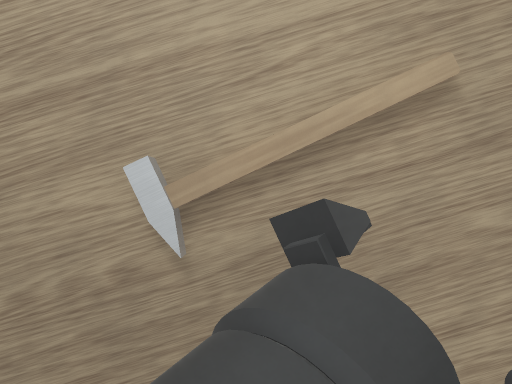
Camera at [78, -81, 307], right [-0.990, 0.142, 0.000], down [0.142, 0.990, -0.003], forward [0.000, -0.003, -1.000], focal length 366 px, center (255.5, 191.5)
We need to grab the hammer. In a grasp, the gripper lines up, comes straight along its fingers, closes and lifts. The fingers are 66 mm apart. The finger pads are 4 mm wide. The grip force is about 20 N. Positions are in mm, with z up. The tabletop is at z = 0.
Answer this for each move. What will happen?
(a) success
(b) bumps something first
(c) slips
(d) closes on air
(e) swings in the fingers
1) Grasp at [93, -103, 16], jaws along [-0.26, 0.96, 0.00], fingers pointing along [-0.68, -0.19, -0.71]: a
